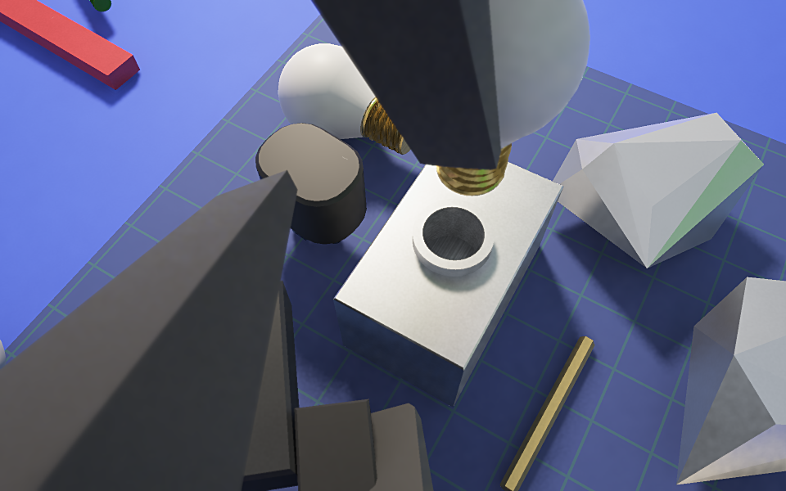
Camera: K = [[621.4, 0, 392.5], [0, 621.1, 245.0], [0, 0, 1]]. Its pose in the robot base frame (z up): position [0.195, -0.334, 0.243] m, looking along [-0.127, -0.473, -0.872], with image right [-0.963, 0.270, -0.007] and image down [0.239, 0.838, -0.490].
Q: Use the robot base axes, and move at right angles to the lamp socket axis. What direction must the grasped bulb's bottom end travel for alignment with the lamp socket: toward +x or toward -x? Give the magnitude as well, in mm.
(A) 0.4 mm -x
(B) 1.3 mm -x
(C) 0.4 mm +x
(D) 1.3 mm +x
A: D

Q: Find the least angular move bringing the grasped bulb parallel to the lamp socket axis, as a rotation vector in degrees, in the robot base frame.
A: [0, 0, 0]

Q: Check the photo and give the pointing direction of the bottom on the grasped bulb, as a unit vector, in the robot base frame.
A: [0.00, 0.00, -1.00]

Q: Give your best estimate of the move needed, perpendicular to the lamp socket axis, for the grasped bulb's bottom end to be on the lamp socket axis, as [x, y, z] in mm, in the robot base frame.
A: [1.3, -0.8, 0.0]

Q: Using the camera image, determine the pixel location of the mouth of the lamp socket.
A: (453, 233)

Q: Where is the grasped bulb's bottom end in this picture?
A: (469, 169)

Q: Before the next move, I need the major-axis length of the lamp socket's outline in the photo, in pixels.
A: 63

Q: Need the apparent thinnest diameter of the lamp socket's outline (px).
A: 53

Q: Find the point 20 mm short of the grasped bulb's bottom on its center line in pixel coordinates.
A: (479, 112)

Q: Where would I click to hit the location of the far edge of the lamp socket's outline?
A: (457, 207)

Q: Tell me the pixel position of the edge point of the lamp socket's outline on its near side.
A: (449, 260)

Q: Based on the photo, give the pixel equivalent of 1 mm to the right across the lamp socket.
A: 3.5

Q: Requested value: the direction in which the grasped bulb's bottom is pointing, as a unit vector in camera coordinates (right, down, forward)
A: [0.01, 0.49, 0.87]

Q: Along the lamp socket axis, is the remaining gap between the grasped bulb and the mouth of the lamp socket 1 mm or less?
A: no

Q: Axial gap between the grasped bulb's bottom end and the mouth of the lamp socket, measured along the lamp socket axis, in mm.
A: 31.0 mm

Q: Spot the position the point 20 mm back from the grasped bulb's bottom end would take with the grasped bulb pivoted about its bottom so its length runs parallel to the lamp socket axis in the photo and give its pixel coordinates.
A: (479, 112)

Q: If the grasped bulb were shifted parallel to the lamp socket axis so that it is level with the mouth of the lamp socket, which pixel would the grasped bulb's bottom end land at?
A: (458, 234)
